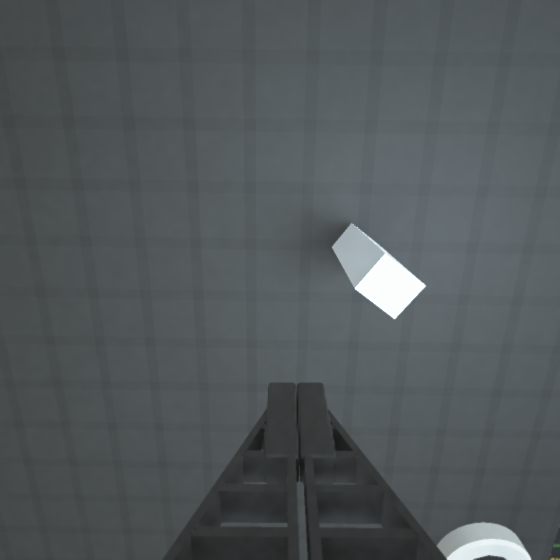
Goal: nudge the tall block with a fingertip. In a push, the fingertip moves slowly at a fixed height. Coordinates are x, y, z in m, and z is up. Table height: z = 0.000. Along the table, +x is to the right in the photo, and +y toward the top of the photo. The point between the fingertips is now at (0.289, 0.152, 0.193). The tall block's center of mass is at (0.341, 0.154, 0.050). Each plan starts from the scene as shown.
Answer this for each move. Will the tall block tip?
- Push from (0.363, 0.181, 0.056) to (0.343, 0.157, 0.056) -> Yes.
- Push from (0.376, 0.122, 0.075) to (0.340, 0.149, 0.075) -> Yes.
